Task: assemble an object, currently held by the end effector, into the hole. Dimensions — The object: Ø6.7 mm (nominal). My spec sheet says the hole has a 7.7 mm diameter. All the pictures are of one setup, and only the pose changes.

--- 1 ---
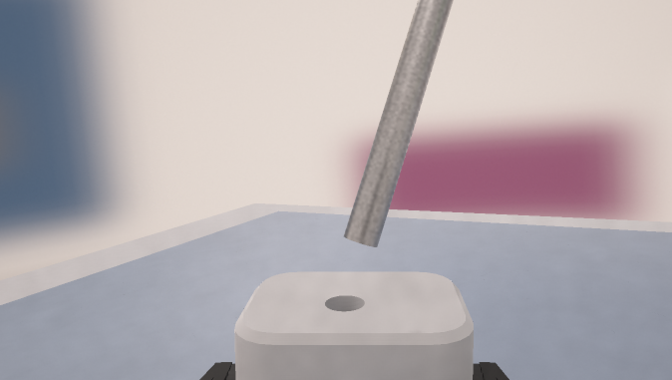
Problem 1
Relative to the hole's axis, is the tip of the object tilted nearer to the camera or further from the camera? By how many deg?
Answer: 10° nearer
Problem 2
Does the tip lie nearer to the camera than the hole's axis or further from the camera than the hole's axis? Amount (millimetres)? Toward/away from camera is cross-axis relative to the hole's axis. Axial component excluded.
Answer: 0.5 mm nearer
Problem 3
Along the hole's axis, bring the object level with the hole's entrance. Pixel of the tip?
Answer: [360, 303]
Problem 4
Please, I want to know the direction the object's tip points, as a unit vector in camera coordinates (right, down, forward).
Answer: [-0.30, 0.95, -0.08]

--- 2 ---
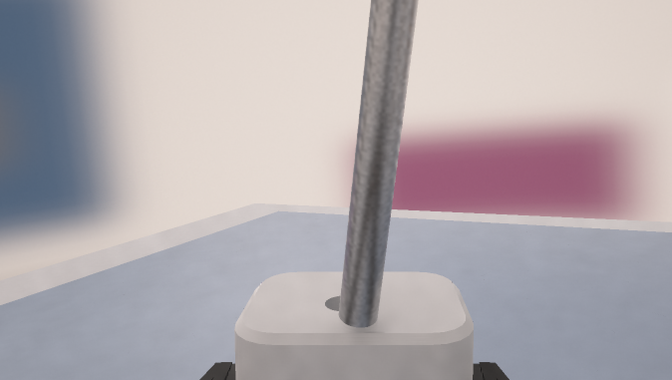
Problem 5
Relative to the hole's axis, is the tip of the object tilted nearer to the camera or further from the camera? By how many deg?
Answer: 12° further
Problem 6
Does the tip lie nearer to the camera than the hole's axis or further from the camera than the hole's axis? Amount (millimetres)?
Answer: 11.4 mm nearer
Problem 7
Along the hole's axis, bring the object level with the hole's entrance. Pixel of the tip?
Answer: [358, 329]
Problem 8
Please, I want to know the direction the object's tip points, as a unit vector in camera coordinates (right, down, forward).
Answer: [-0.11, 0.95, 0.30]

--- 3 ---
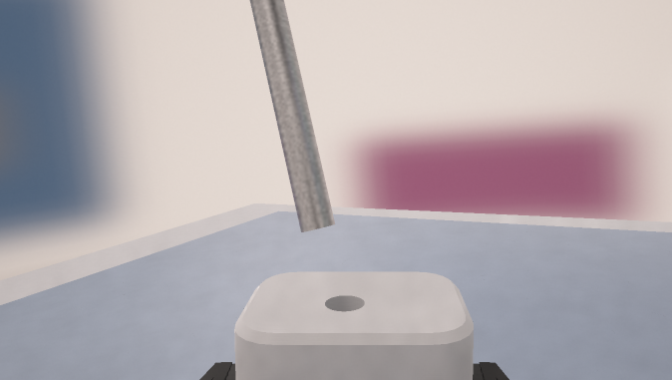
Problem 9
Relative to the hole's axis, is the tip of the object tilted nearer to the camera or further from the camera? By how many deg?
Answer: 13° nearer
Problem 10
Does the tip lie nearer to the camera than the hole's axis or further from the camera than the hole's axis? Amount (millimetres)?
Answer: 2.0 mm further
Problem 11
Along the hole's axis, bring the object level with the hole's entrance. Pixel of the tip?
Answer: [319, 299]
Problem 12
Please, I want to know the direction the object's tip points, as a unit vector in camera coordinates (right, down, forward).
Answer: [0.23, 0.97, -0.11]
